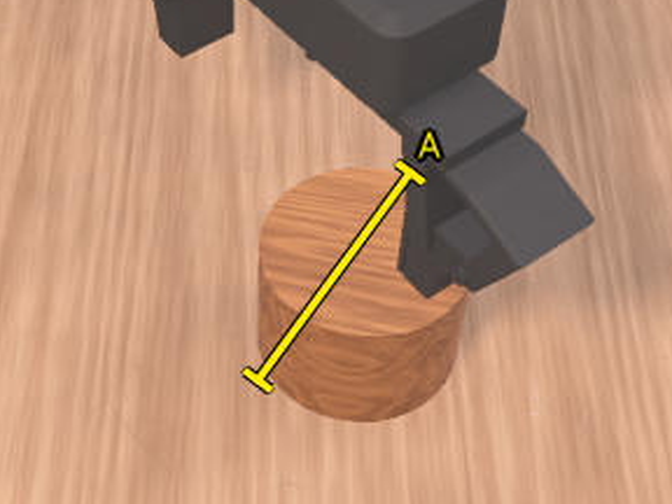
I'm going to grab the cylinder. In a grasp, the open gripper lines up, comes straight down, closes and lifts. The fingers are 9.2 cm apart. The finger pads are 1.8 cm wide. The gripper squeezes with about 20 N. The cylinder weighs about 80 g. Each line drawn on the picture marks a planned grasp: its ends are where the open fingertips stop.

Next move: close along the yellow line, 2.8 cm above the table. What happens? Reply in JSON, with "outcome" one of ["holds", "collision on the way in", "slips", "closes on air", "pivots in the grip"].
{"outcome": "holds"}
